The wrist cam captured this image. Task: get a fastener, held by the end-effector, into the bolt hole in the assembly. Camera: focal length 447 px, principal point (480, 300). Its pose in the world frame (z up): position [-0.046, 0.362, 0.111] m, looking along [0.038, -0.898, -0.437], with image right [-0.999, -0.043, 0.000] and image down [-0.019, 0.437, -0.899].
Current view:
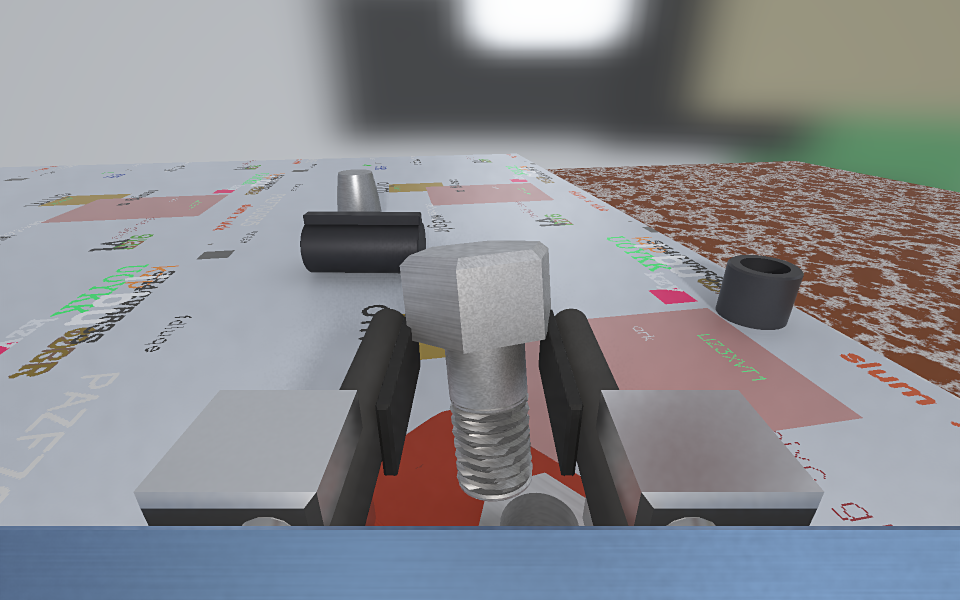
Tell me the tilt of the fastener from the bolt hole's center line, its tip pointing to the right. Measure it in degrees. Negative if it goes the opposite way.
+6
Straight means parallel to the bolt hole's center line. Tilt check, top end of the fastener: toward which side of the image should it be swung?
Right
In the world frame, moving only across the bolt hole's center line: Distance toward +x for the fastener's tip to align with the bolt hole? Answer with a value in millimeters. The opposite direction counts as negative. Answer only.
-9.5
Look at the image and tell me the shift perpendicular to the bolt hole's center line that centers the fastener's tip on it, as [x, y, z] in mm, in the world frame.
[-9.5, 3.1, 0.0]
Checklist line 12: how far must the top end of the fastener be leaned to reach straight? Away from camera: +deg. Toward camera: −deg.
-12°
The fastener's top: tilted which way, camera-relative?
Away from the camera.
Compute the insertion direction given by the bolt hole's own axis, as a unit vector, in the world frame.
[0.00, 0.00, -1.00]
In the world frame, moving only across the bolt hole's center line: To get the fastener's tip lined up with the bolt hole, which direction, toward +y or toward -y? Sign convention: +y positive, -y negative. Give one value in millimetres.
+3.1
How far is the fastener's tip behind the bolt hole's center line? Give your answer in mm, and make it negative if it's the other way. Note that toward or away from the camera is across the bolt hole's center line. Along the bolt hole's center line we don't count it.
+2.4
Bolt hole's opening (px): (539, 525)
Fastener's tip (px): (495, 478)
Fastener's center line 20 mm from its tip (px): (488, 389)
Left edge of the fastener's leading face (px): (461, 478)
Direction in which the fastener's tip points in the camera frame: [0.08, 0.97, 0.23]
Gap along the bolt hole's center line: 9.9 mm
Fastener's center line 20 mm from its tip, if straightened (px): (496, 401)
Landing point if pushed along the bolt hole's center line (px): (494, 511)
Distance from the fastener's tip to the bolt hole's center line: 10.0 mm
